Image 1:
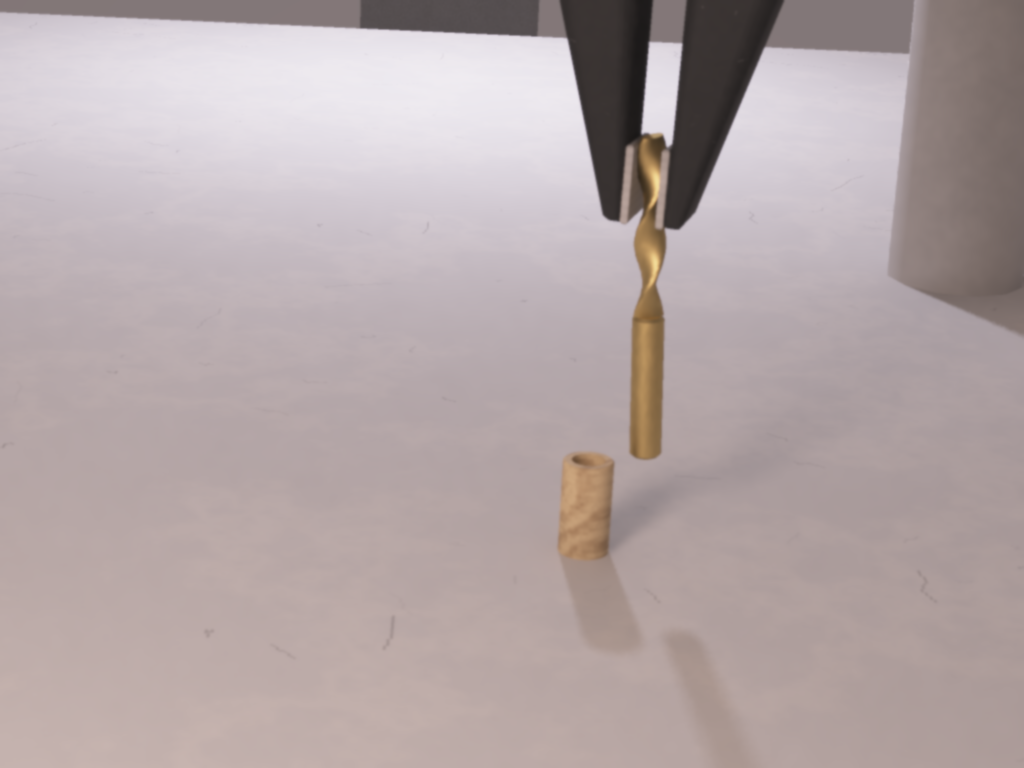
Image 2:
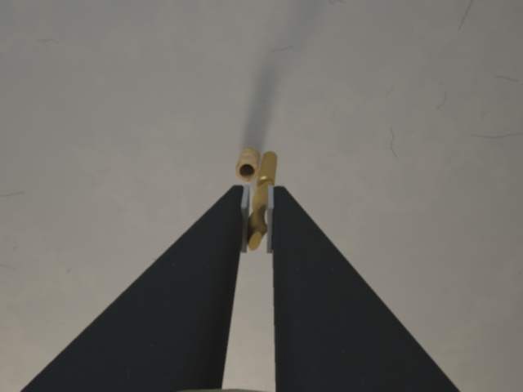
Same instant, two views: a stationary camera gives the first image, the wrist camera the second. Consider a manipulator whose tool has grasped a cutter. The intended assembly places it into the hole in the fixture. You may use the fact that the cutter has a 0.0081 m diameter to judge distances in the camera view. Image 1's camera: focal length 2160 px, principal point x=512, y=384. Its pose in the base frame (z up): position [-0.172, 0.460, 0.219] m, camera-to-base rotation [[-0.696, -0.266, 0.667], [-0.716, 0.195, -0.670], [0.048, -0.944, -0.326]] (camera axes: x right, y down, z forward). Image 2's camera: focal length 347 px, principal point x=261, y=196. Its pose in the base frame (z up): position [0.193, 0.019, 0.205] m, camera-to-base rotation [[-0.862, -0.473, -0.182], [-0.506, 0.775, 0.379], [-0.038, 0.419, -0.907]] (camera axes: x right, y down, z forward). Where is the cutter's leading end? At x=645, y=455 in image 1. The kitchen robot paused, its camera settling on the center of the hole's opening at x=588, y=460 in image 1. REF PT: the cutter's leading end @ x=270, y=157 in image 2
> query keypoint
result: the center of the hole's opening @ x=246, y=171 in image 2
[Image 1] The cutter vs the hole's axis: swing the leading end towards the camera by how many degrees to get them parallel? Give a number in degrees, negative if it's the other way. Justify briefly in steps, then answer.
If it were straight, the cutter would be seen about 69° from end-on
It's seen about 69° from end-on
Its rear end leans 69 - 69 = 0°
Answer: 0
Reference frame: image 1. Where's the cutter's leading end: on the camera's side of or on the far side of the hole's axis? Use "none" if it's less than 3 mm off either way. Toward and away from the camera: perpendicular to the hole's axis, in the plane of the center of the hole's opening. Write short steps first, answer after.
Image 1: leading end at x=645, y=455, hole at x=588, y=460
Image 2: leading end at x=270, y=157, hole at x=246, y=171
Let g be the gap along the axis, d the offset away from image 1's camera, and s the offset to the right in image 1
s ≈ 14.1 mm
In image 1 it looks 2.2 mm out along the axis: 0.93 g + 0.36 d = 2.2
In image 2 it looks -9.8 mm out along the axis: 0.36 g - 0.85 d - 0.37 s = -9.8
Solving: g = 0.2 mm, d = 5.5 mm
Answer: far side
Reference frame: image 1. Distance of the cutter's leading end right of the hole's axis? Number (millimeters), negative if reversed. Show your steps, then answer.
Leading end at x=645, y=455, hole at x=588, y=460
Gap along the axis ≈ 0.3 mm
Pushed straight in, it lands at x=645, y=456
Its miss has a component of 56.0 px right
Scale that way ≈ 3.96 px/mm
Offset = 56.0 / 3.96 = 14.1 mm
Answer: 14.1
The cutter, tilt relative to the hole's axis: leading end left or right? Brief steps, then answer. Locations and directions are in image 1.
Leading end at x=645, y=455
50 mm back along its center line: x=649, y=265
If it were straight, that would be at x=659, y=265
The difference has a component of 9.5 px left
At about 4.07 px/mm, that's 9.5 / 4.07 = 2.3 mm
Its rear end leans asin(2.3 / 50) = 3° that way, so its leading end points right
Answer: right
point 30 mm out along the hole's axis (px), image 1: x=596, y=346
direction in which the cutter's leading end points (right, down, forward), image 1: [0.00, 0.94, 0.33]
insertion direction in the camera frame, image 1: [-0.05, 0.94, 0.33]
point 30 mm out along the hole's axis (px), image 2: x=242, y=193
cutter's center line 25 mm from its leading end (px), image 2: x=267, y=175
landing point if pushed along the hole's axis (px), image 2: x=270, y=157
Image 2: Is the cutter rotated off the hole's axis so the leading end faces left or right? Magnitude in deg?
2° right
